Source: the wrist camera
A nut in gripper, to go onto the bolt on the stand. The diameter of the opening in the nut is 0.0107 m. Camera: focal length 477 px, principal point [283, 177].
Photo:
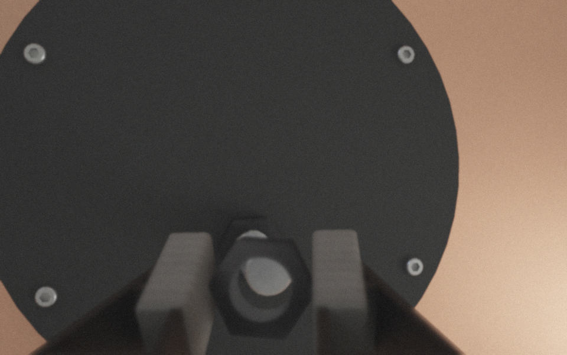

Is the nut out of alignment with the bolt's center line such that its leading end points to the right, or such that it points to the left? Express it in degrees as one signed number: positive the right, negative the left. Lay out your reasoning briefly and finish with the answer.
Leading end at [266, 280]
10 mm back along its center line: [259, 291]
If it were straight, that would be at [274, 293]
The difference has a component of 14.9 px to the left
At about 5.98 px/mm, that's 14.9 / 5.98 = 2.5 mm
Its rear end leans asin(2.5 / 10) = 14° that way, so its leading end points to the right
Answer: 14
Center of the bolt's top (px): [269, 271]
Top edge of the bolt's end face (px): [269, 247]
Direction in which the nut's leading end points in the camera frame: [0.07, 0.04, 1.00]
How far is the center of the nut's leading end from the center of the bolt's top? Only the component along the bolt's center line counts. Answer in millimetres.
Hard to tell from nearly end-on: about 4 to 15 mm. A look from the side would settle it.
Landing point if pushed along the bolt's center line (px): [261, 273]
